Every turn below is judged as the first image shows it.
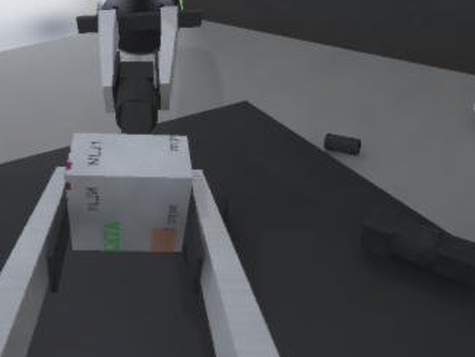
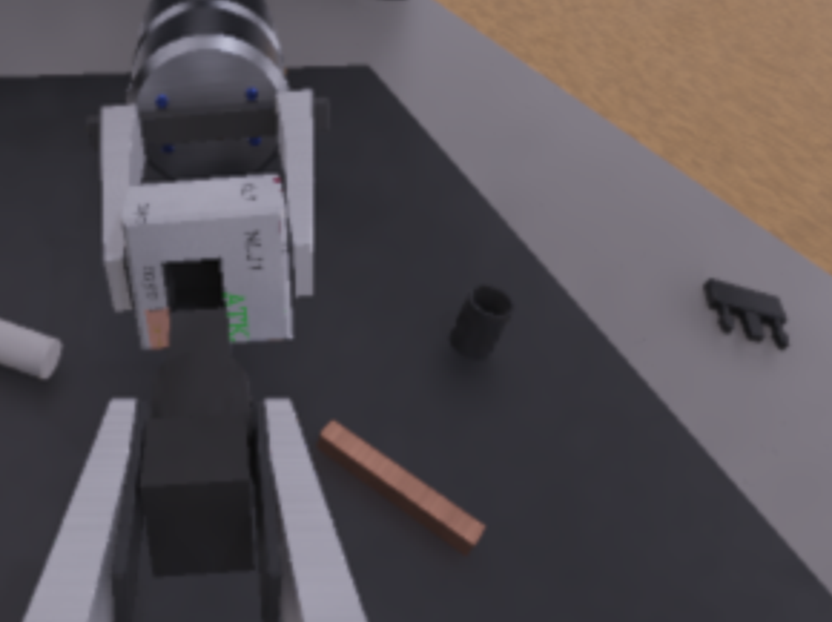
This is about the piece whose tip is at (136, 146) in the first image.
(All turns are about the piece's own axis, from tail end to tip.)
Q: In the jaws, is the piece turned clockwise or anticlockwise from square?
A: clockwise
